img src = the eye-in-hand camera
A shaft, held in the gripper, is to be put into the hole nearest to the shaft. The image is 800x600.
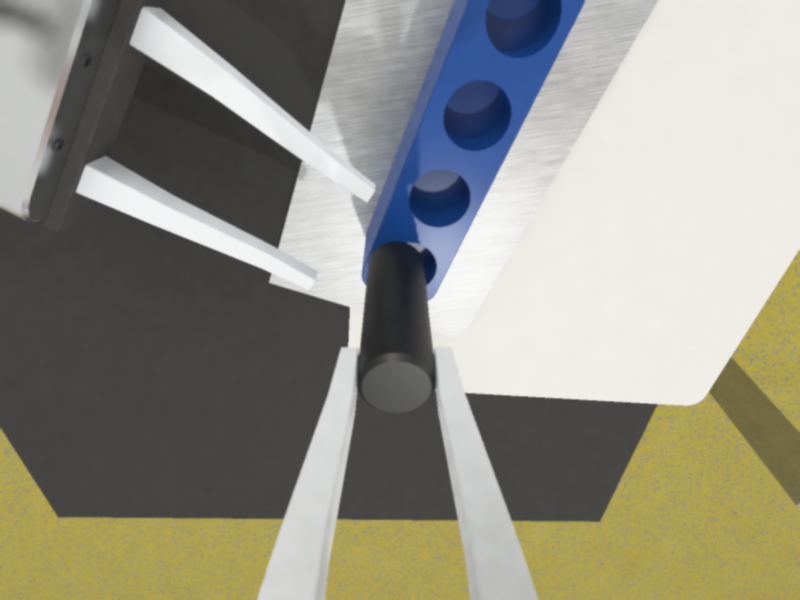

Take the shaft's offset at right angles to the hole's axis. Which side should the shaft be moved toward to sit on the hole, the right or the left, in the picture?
right

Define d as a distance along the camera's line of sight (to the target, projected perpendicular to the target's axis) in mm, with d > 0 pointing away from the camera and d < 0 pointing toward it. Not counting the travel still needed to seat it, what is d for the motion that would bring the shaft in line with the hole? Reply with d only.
3.1

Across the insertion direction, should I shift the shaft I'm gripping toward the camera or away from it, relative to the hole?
I should shift it away from the camera.
